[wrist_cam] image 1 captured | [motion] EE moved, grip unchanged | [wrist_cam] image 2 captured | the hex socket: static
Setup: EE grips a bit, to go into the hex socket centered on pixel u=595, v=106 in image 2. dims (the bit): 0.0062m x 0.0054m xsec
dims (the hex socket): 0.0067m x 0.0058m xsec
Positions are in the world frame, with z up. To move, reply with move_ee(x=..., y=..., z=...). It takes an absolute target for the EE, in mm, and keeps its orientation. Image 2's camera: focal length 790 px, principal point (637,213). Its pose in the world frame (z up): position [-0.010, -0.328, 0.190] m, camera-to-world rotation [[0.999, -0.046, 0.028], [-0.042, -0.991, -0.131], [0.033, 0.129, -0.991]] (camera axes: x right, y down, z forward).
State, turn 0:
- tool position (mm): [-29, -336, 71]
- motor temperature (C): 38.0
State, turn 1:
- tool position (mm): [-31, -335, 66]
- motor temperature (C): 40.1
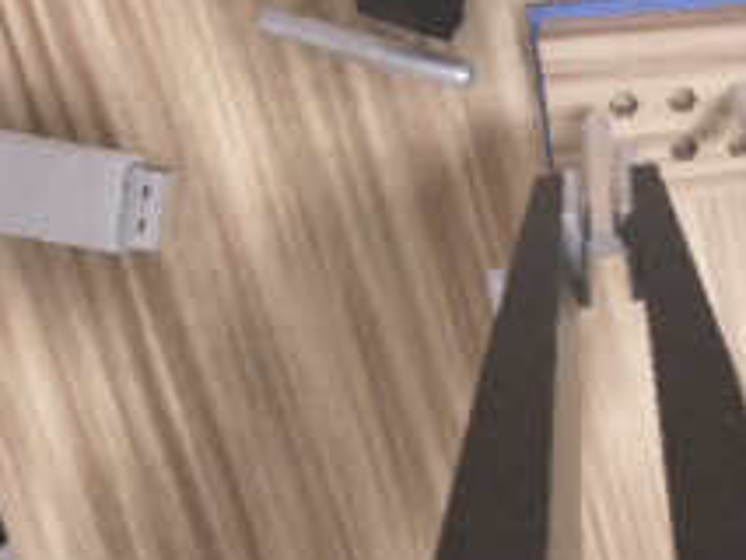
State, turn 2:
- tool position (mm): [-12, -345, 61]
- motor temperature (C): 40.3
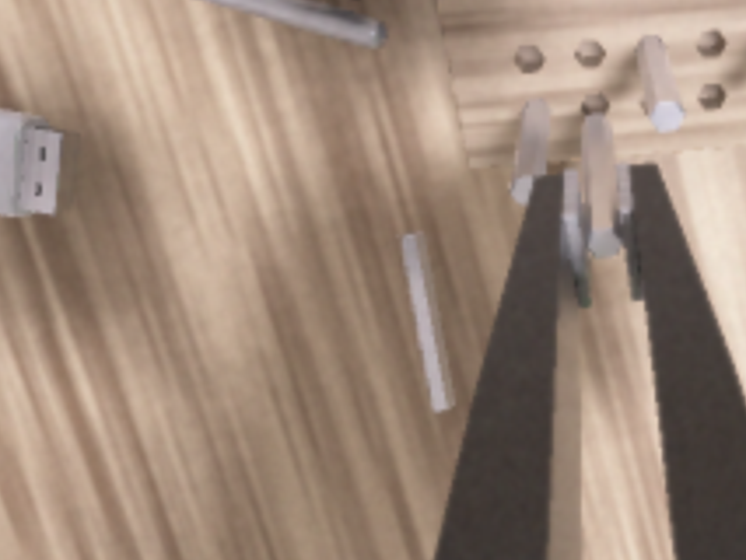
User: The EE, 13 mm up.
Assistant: move_ee(x=-12, y=-345, z=74)
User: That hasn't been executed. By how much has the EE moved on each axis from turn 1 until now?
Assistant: [19, -10, -5]
